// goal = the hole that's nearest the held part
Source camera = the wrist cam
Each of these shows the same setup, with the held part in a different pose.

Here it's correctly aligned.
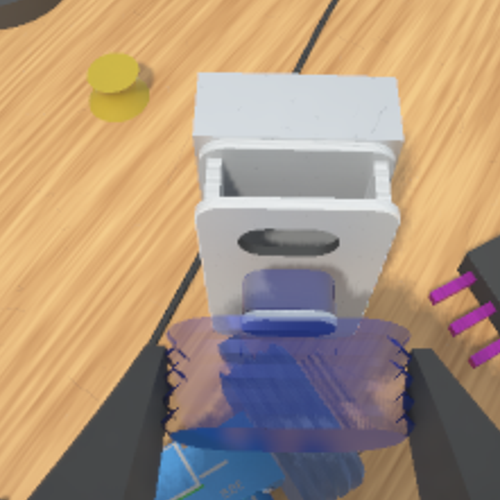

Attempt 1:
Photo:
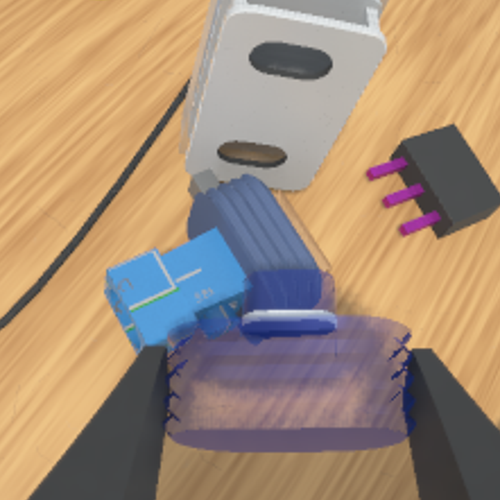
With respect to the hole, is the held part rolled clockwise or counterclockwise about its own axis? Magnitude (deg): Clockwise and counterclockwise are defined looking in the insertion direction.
19° counterclockwise
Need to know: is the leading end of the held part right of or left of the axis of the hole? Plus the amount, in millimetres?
0.8 mm left
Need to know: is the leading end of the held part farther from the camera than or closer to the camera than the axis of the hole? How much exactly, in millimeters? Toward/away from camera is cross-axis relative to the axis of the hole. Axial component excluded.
1.6 mm closer
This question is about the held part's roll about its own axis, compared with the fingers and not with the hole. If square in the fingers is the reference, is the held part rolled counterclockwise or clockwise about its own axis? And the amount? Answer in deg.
6° counterclockwise
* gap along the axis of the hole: 61.0 mm

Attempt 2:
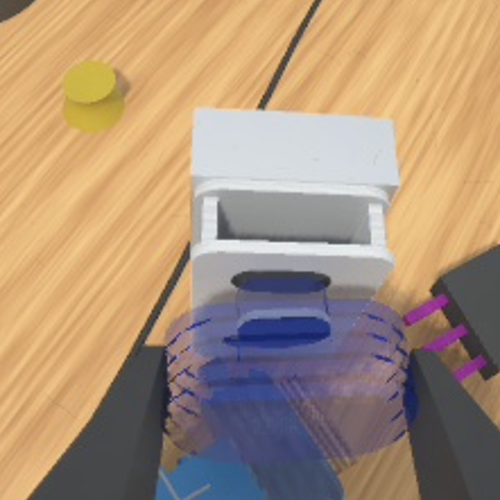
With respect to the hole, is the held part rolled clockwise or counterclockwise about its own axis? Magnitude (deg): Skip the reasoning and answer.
5° counterclockwise
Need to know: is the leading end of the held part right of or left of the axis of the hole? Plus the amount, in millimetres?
0.1 mm left
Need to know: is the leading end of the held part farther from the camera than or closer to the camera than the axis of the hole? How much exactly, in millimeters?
0.3 mm farther
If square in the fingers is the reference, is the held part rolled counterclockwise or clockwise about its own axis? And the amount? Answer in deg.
1° counterclockwise
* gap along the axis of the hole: 1.8 mm

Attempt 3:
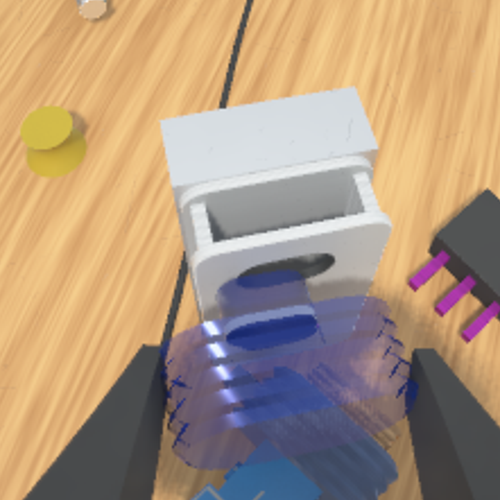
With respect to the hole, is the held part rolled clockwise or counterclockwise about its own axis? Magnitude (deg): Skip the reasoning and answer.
6° clockwise
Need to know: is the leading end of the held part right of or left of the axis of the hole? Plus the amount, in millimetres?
6.3 mm left
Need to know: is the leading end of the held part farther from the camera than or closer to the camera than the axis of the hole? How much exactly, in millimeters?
1.0 mm closer
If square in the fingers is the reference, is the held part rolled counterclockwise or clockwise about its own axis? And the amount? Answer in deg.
4° clockwise
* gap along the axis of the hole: 2.1 mm

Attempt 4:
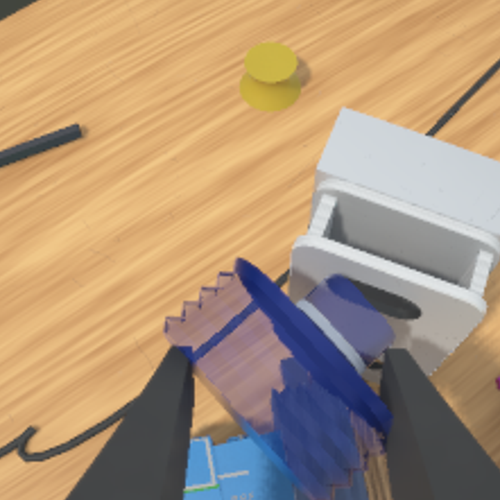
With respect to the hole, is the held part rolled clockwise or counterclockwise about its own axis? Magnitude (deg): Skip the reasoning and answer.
8° clockwise
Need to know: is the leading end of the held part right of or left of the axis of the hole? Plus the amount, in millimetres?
1.4 mm left
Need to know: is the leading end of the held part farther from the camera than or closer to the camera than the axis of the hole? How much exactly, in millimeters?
5.9 mm closer
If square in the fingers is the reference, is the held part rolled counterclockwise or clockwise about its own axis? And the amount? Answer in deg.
6° clockwise
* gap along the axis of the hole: 4.8 mm

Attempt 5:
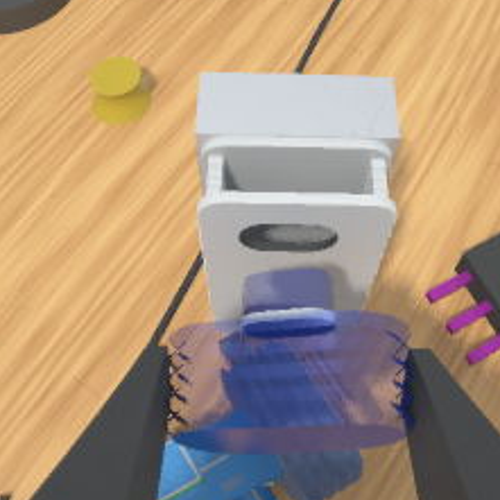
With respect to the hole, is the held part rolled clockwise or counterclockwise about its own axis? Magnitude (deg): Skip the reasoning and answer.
16° counterclockwise
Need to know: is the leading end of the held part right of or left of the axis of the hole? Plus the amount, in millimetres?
0.0 mm
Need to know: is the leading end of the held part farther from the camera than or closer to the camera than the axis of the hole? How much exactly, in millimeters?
2.4 mm closer
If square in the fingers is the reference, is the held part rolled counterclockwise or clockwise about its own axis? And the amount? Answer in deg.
16° counterclockwise
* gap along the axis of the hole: 10.9 mm

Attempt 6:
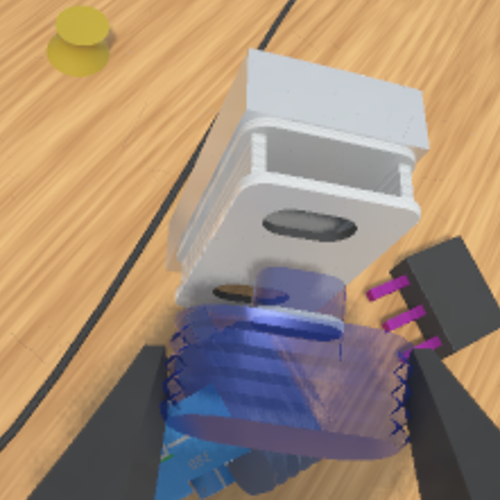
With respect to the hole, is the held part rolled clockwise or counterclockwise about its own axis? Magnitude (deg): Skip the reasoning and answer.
10° counterclockwise
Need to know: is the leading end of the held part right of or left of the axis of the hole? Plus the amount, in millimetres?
1.9 mm left
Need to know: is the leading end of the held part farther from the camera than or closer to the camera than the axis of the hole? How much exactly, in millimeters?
4.4 mm closer
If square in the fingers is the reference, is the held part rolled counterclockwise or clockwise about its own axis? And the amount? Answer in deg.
7° clockwise
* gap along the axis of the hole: 14.9 mm

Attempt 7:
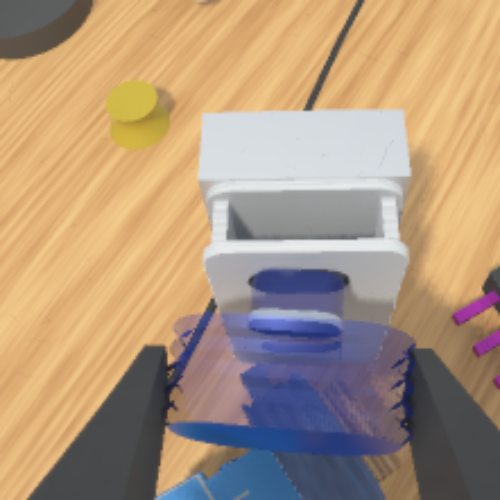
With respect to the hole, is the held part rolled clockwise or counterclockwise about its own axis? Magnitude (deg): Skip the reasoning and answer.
2° counterclockwise
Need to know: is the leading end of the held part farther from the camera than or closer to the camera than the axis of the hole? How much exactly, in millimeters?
3.7 mm closer
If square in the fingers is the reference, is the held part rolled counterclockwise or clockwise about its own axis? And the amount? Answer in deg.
6° counterclockwise
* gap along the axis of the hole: 1.0 mm
